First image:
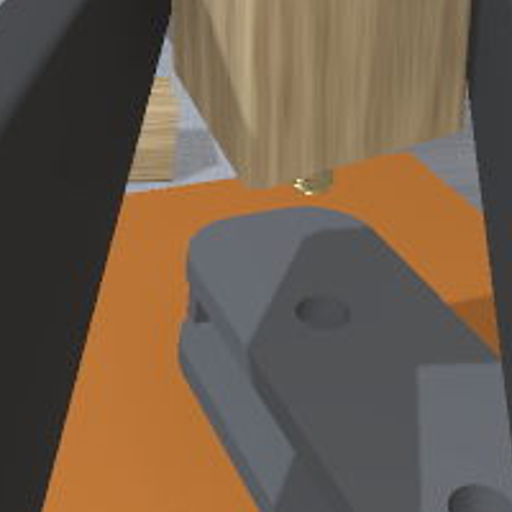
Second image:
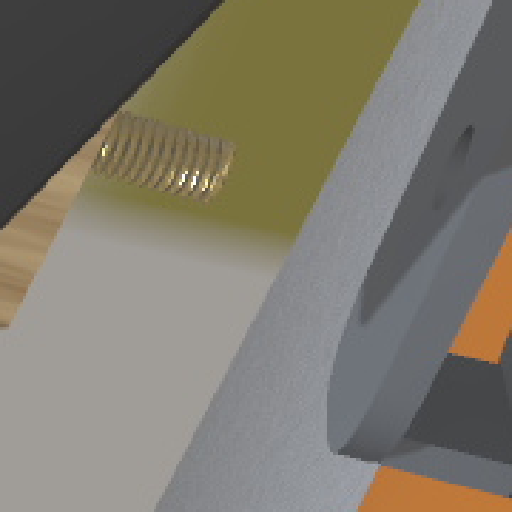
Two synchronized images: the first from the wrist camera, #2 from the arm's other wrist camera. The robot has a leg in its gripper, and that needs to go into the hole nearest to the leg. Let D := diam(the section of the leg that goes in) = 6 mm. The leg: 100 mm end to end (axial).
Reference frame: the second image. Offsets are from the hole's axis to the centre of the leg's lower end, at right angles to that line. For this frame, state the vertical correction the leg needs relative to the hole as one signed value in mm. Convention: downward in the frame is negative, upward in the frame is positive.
+4 mm

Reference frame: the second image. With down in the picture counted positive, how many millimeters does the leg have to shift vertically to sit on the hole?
-4 mm

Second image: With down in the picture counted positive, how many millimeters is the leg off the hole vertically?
4 mm

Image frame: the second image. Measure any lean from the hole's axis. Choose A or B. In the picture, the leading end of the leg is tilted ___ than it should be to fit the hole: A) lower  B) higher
A

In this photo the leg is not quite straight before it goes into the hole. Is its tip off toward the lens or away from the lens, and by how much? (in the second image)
Away from the lens, 11.5°

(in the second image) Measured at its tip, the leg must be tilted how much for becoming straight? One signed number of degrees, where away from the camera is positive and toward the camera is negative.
-11.5°

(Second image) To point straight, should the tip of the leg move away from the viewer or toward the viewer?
toward
